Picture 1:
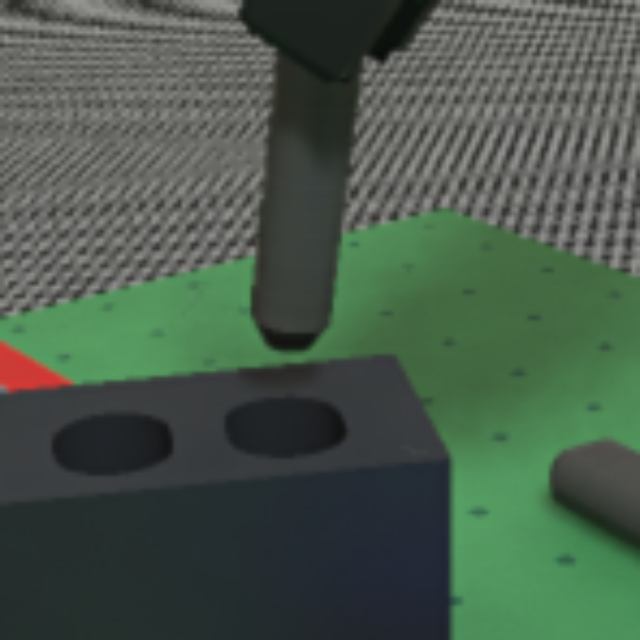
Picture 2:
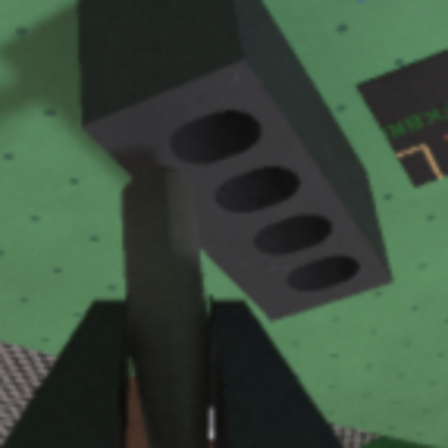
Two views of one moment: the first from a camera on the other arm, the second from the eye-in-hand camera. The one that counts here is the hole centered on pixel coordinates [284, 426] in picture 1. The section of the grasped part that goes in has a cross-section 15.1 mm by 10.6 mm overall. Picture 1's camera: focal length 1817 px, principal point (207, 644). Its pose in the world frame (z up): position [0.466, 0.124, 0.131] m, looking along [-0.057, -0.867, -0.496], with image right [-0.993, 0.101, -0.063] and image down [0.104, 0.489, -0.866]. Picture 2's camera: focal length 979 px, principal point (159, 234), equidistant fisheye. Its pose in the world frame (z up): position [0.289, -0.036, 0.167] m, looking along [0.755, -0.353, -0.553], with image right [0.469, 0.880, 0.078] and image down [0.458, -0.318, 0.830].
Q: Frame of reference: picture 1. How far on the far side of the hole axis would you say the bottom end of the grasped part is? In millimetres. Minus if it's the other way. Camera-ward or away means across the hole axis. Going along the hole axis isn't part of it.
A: +14
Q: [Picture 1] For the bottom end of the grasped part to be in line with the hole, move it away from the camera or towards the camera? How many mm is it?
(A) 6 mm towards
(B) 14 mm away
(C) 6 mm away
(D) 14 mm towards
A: D
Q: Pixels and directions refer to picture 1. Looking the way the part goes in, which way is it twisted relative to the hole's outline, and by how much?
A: Clockwise, 6.0°
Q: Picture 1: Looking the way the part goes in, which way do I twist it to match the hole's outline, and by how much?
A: Counterclockwise, 6.0°
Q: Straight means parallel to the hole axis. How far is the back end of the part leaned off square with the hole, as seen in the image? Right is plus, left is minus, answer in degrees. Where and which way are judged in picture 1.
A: 8.3°
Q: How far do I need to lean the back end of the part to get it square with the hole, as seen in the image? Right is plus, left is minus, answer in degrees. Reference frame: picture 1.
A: -8.3°
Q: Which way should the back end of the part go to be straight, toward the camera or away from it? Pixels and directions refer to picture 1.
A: Away from the camera, by 2.5°.
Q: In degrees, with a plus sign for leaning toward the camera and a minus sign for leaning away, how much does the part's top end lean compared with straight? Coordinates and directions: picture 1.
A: +2.5°
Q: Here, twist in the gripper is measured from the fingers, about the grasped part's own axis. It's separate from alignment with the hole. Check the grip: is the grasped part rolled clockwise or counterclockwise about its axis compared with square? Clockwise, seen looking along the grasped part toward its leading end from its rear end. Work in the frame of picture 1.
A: Counterclockwise
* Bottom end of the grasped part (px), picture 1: (287, 339)
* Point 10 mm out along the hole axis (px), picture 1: (281, 352)
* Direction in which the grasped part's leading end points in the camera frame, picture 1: [-0.08, 0.84, 0.54]
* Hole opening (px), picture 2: (215, 138)
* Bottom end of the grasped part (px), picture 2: (154, 178)
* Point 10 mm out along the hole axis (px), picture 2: (221, 175)
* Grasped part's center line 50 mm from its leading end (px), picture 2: (172, 378)
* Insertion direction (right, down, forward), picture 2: [-0.08, -0.83, 0.55]
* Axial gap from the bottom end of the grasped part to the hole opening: 7 mm
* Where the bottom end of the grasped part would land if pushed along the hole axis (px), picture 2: (152, 154)
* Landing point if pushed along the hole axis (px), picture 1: (289, 385)
